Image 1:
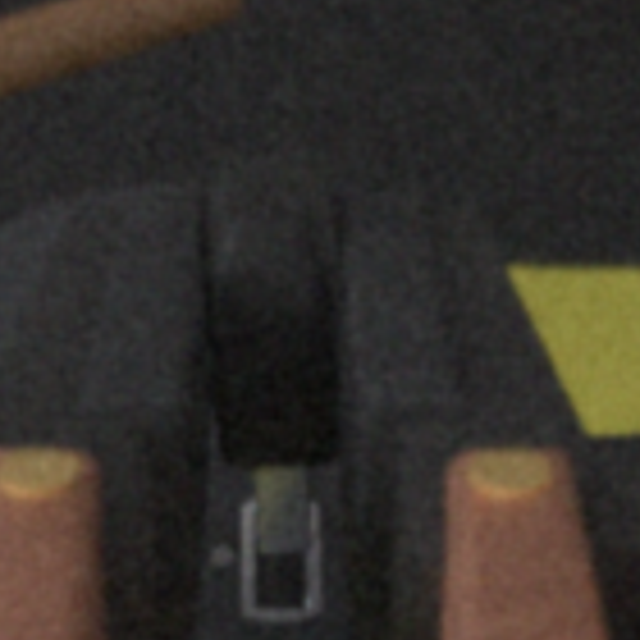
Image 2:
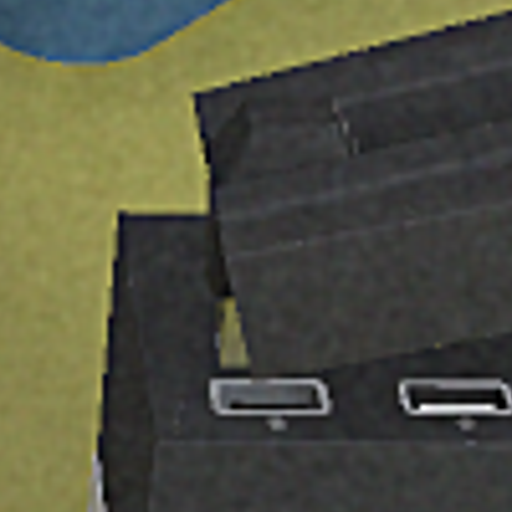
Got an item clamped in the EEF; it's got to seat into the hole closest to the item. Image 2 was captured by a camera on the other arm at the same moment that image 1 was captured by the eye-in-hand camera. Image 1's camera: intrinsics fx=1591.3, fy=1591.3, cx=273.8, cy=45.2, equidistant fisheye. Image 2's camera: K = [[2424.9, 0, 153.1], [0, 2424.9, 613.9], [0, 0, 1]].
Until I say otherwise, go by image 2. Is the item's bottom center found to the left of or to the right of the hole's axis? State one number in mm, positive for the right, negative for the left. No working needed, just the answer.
-1

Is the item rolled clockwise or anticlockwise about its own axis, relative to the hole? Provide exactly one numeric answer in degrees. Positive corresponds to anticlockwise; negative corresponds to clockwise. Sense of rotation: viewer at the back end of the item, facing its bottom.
-1

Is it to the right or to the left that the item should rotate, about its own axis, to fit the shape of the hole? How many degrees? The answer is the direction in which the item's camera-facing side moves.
right, 1°

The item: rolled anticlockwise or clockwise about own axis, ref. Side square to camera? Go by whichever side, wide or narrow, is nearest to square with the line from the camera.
anticlockwise

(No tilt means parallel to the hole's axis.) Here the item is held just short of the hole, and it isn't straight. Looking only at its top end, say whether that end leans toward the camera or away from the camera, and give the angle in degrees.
Toward the camera, 3°

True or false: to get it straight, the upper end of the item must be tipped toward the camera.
False

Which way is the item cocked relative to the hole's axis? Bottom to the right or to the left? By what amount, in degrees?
right, 2°

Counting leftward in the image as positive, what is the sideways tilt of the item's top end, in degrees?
2°
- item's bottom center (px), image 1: (286, 505)
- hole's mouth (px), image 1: (280, 557)
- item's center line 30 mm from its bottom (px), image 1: (268, 235)
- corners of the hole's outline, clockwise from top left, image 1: (253, 507), (306, 506), (310, 609), (253, 610)
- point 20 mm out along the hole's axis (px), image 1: (278, 402)
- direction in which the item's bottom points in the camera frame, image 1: [0.05, 0.88, 0.48]
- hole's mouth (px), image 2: (269, 397)
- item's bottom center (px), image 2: (266, 354)
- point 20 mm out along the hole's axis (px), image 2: (289, 261)
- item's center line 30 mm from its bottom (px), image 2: (287, 146)
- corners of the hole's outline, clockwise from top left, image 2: (216, 384), (316, 384), (323, 410), (221, 409)
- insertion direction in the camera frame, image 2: [-0.08, 0.73, 0.68]
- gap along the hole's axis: 6 mm
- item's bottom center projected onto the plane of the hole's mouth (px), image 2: (260, 394)
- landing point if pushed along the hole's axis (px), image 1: (286, 548)

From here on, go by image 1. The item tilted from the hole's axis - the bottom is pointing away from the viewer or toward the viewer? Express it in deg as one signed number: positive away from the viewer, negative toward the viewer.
-2

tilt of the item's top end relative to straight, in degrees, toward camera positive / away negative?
-2°
